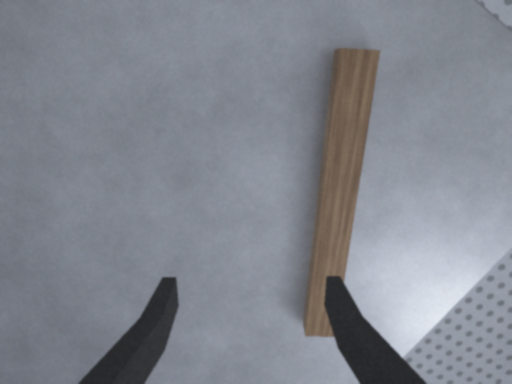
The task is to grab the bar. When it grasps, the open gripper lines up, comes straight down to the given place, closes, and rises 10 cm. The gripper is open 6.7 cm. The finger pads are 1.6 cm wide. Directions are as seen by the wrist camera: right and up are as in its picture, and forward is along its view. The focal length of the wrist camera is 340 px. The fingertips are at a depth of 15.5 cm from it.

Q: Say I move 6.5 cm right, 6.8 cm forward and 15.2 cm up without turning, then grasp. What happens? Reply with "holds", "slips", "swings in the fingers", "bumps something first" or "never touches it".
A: never touches it

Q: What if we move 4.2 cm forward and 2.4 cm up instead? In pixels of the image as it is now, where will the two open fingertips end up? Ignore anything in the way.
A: (194, 228) and (310, 227)

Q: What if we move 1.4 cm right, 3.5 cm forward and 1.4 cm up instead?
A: (217, 248) and (337, 247)
